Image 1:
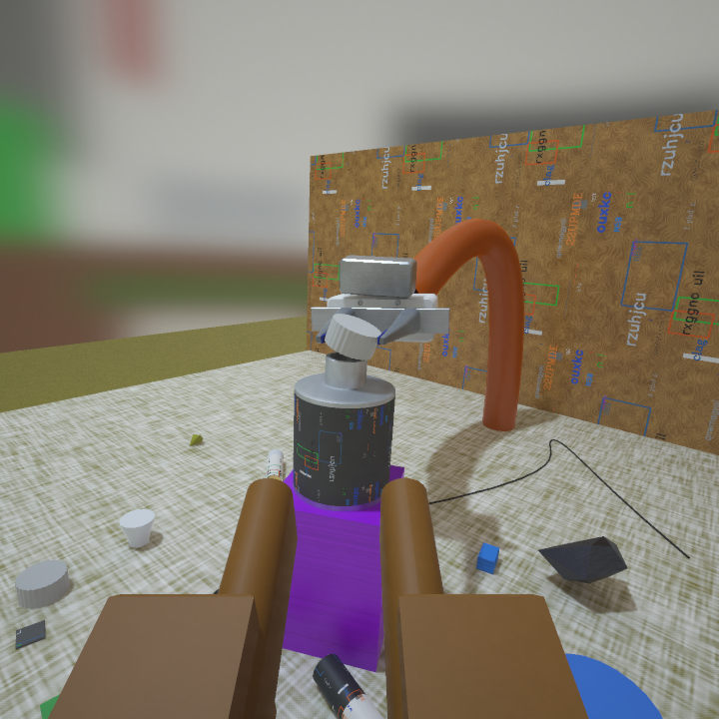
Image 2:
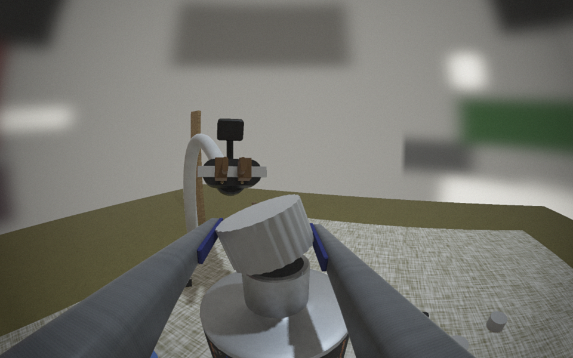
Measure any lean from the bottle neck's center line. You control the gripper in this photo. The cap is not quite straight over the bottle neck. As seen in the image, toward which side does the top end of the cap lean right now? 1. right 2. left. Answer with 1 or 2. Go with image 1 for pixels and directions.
1

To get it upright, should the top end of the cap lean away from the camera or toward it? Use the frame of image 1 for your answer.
away

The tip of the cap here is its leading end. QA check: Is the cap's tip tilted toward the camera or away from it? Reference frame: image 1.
The tip is tilted 8° away from the camera.

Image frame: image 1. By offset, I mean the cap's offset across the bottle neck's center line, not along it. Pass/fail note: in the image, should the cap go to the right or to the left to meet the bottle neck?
To the left

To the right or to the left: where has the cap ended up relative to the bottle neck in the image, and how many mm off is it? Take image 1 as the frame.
To the right, 1 mm
